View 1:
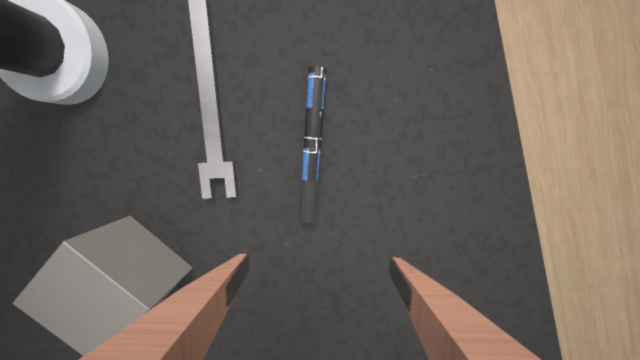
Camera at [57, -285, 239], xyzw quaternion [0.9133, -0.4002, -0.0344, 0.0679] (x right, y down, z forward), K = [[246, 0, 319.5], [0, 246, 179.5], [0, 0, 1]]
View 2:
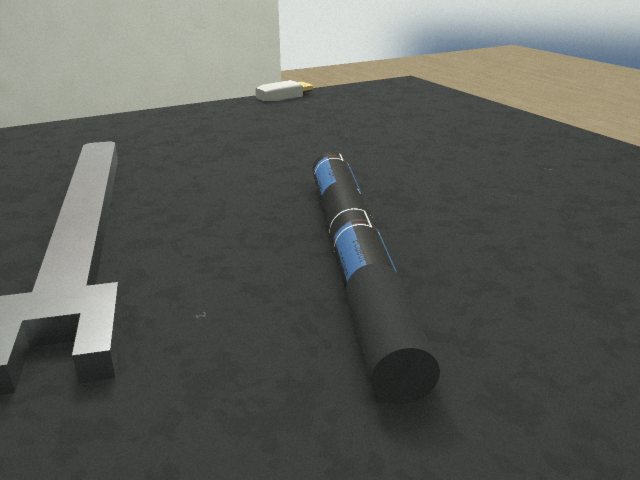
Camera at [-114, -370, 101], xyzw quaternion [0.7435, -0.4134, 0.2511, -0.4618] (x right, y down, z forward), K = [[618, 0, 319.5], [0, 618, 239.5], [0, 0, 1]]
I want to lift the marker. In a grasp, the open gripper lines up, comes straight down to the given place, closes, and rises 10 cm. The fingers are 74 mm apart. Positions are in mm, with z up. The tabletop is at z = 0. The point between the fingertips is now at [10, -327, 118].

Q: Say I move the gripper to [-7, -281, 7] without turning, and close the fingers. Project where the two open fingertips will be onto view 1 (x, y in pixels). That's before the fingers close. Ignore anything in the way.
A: [235, 188] and [311, 190]

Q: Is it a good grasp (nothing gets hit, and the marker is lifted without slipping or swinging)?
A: No.
